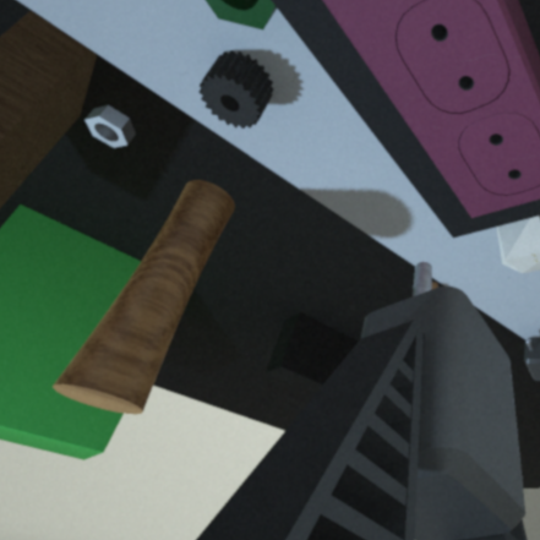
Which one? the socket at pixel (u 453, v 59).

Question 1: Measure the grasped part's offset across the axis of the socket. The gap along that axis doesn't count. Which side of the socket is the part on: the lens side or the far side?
the far side

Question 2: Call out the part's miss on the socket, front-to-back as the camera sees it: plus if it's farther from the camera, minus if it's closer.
+13 mm

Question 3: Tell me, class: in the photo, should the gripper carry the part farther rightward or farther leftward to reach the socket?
It should carry it farther leftward.

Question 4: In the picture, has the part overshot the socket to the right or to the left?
It has overshot to the right.

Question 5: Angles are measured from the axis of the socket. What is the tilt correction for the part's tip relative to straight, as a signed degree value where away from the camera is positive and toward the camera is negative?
-14.4°

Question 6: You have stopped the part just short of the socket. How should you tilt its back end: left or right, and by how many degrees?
Left, 4.5°

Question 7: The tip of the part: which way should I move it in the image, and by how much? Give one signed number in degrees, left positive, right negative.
-4.5°

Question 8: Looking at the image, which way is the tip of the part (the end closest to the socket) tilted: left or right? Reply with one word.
left
